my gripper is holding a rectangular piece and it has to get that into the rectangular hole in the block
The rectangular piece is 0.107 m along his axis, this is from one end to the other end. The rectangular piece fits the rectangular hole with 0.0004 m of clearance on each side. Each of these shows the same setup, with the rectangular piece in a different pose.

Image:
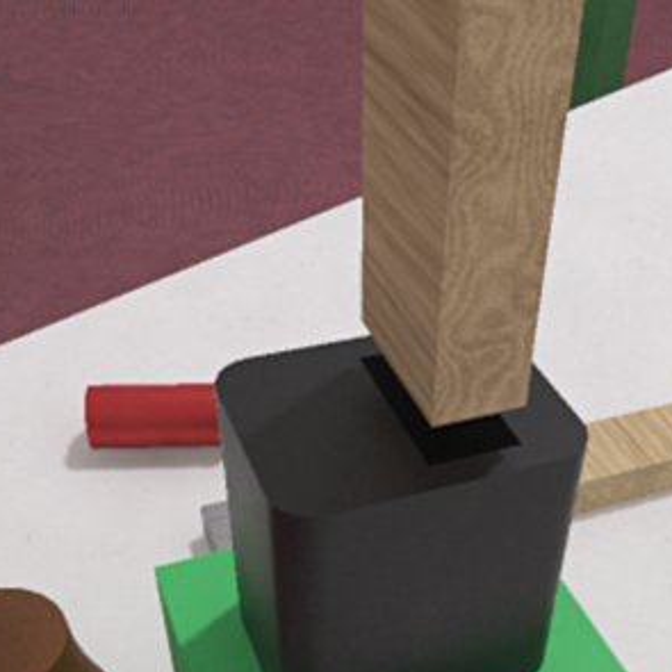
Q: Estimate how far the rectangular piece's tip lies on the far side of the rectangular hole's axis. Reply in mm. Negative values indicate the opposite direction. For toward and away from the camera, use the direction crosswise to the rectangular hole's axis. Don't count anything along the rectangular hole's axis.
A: 0.0
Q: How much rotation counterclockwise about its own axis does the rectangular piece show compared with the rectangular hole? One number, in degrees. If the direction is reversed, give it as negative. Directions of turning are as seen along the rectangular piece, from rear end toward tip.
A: 0
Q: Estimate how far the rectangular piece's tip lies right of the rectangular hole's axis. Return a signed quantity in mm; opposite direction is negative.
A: 0.0
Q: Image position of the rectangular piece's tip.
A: (439, 361)
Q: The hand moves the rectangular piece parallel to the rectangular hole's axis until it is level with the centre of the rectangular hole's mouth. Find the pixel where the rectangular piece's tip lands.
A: (437, 399)

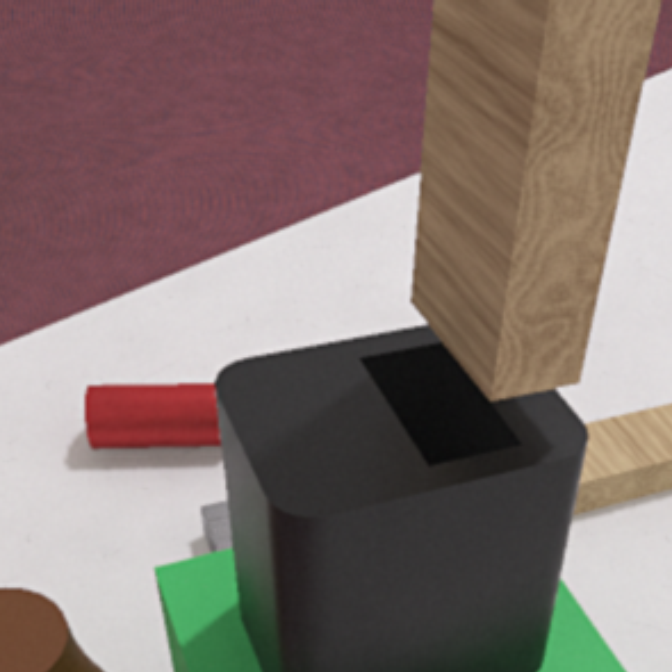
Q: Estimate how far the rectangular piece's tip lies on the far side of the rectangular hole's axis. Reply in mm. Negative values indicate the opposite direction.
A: 4.9
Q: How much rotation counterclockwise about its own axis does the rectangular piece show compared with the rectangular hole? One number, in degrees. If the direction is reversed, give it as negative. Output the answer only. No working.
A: 1
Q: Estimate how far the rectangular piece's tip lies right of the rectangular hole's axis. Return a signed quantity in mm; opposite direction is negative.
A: 9.0
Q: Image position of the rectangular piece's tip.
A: (491, 341)
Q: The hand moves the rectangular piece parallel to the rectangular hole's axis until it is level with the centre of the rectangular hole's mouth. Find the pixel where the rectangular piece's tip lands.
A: (486, 388)
